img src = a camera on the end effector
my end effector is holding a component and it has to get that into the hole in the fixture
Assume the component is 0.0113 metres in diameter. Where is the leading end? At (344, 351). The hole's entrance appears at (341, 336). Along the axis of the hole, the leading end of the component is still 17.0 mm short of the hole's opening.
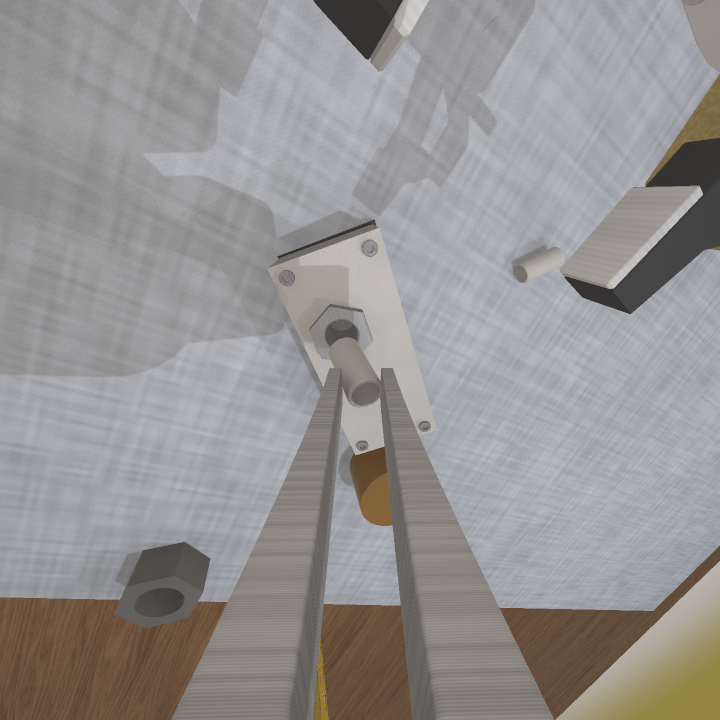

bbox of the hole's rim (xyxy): [324, 320, 358, 351]
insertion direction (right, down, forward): [-0.08, -0.44, 0.89]
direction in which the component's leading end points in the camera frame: [-0.33, -0.57, 0.75]
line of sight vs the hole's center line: 22°
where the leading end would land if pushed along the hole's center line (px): (343, 333)

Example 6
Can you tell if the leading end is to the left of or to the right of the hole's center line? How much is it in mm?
right, 1 mm

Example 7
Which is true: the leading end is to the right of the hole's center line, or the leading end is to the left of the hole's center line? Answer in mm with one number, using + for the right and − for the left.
1

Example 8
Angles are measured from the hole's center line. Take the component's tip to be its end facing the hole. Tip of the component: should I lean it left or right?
Right.

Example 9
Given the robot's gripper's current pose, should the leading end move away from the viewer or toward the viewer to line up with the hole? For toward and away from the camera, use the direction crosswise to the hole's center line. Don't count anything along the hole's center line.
away

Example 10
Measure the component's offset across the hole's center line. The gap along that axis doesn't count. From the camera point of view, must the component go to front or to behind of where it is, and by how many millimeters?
To behind, 1 mm

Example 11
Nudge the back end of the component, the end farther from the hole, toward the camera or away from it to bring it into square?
Toward the camera
